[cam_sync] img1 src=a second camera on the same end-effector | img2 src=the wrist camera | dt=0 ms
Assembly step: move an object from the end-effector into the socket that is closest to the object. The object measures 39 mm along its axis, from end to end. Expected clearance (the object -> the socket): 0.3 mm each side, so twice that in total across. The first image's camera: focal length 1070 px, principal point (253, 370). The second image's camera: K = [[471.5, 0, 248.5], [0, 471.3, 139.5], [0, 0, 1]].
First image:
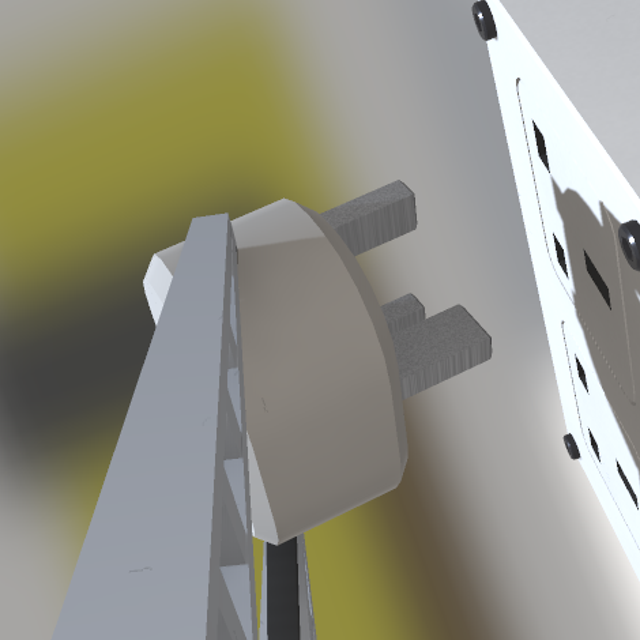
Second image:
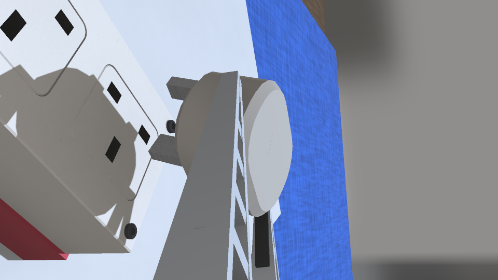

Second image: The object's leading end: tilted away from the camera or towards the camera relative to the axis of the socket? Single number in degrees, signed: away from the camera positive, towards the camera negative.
4
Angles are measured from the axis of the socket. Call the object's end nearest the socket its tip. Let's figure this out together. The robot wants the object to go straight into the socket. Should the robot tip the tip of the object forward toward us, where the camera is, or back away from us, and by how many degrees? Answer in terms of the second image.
Forward toward us, 4 degrees.
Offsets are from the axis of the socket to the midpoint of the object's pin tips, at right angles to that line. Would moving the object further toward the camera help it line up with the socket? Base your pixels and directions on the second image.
No
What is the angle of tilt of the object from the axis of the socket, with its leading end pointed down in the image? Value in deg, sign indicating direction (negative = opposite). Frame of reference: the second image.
-16
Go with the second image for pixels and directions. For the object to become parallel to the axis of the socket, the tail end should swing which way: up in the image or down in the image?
up
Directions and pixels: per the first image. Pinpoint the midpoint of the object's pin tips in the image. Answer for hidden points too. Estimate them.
(449, 298)
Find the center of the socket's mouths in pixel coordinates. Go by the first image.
(576, 244)
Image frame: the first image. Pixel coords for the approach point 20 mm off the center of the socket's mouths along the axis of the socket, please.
(441, 295)
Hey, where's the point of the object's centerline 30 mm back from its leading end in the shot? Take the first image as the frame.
(259, 384)
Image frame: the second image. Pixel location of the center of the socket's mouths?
(120, 133)
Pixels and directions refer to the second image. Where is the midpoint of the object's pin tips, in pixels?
(166, 129)
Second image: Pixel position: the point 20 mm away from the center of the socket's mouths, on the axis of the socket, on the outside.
(169, 127)
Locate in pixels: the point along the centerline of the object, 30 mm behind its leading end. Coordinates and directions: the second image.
(246, 147)
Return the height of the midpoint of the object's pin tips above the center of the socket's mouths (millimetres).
19.1 mm
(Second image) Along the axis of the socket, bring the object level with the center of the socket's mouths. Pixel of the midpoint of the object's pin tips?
(119, 135)
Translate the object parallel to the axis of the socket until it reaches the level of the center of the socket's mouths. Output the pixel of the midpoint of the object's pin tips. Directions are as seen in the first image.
(578, 249)
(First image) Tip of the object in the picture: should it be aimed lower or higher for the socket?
lower
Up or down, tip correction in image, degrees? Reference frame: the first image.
Down 4°
